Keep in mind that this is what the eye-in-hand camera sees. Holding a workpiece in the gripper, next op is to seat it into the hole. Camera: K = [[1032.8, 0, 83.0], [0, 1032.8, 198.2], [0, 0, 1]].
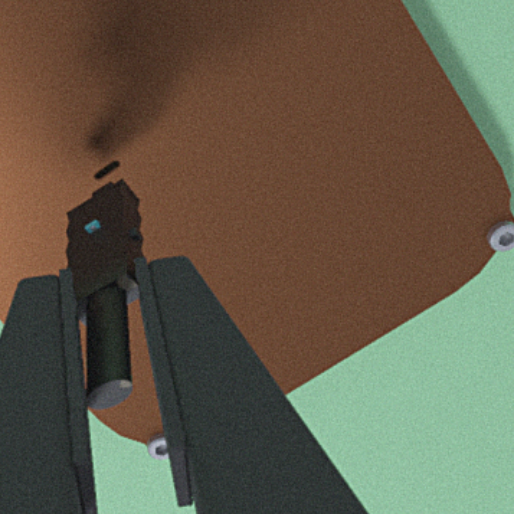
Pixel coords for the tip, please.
(102, 188)

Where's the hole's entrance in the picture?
(107, 170)

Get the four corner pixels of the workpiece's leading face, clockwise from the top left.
(91, 193), (111, 180), (113, 183), (93, 196)

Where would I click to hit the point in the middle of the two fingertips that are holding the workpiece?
(105, 288)

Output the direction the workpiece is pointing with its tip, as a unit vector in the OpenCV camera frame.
[0.00, -0.54, 0.84]

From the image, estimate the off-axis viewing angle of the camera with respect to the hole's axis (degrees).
27

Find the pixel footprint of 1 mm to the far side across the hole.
5.6

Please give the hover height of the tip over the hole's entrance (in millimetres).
5.5

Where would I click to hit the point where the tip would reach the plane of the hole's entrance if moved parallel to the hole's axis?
(98, 172)

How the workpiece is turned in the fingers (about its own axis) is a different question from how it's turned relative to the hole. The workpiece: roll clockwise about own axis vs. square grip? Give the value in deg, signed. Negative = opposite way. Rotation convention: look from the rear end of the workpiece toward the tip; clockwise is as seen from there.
-29

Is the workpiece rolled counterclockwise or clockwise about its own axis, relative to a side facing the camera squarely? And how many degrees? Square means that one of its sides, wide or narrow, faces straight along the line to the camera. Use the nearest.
34° counterclockwise

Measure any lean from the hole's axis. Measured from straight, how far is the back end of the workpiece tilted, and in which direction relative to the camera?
3°, away from the camera

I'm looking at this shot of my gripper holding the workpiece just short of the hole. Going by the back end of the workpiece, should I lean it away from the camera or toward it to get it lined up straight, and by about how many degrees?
Toward the camera, 3°
